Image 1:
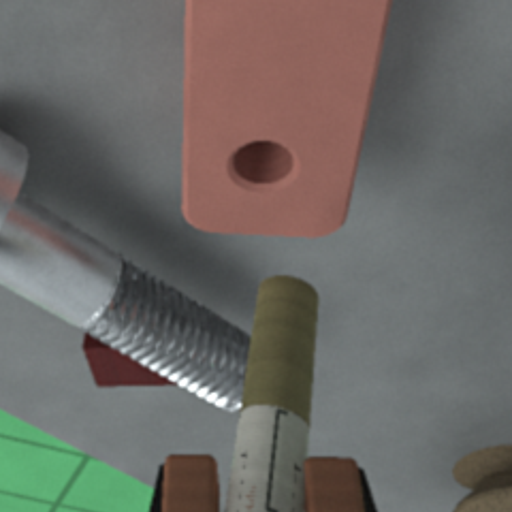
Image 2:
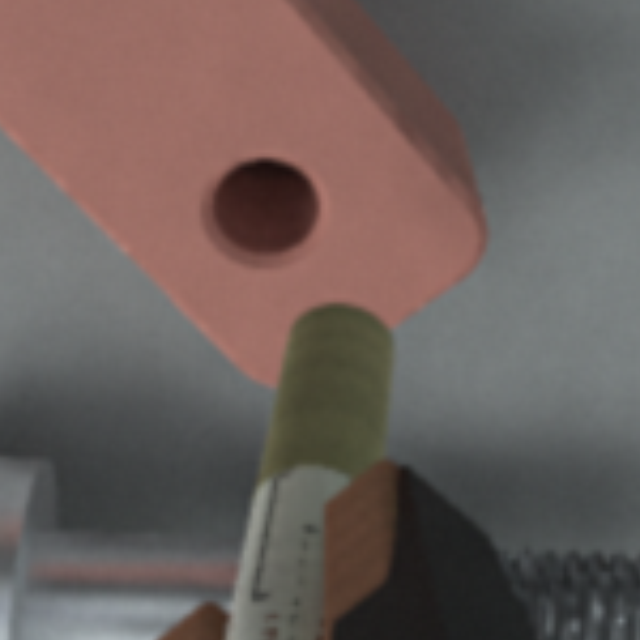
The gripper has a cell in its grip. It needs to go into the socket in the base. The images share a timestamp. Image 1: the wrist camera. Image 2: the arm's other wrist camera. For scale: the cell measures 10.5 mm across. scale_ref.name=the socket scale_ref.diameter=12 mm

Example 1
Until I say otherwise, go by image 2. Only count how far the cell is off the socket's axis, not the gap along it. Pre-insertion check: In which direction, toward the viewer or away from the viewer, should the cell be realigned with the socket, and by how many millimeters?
Toward the viewer, 3 mm
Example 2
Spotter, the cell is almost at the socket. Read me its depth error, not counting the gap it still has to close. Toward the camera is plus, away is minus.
-3 mm
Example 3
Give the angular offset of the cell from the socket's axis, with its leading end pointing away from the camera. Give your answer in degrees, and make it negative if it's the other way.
-7.5
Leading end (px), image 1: (288, 292)
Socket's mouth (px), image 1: (263, 167)
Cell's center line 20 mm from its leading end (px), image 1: (275, 408)
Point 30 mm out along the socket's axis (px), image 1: (272, 305)
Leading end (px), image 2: (341, 344)
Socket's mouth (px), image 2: (265, 212)
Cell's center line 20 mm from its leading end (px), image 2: (319, 493)
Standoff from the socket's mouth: 22 mm
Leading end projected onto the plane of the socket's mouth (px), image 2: (336, 239)
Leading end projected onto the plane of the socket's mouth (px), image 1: (280, 195)
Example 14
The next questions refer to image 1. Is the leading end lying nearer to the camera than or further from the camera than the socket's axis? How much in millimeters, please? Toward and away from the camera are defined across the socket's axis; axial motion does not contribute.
8 mm further
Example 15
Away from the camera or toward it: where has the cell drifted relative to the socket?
Away from it
